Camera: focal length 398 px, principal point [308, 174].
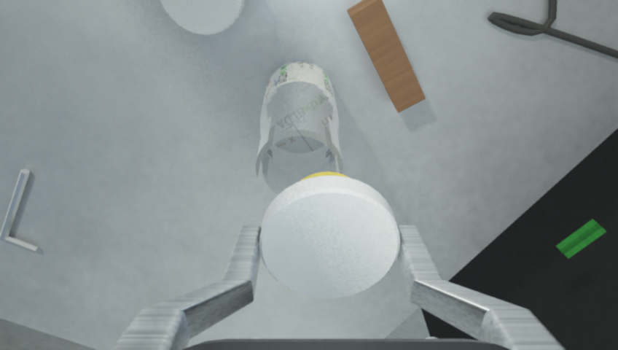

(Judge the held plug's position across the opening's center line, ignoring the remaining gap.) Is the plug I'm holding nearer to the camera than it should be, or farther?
It's nearer than it should be.

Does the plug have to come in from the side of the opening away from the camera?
No

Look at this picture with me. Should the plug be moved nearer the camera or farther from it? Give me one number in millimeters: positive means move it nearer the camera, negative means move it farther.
-2.1 mm

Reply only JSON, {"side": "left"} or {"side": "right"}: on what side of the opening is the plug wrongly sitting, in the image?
{"side": "right"}

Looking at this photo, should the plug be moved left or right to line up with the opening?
It should be moved left.

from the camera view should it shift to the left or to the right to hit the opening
to the left
